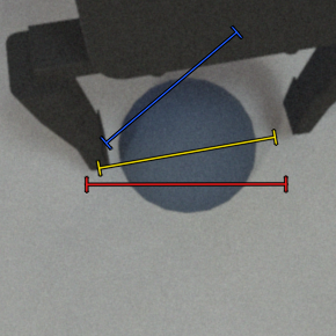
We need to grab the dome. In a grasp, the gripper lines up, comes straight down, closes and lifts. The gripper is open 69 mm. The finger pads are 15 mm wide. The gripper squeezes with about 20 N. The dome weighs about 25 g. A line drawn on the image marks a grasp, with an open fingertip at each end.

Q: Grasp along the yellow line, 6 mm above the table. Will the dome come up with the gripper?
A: Yes.
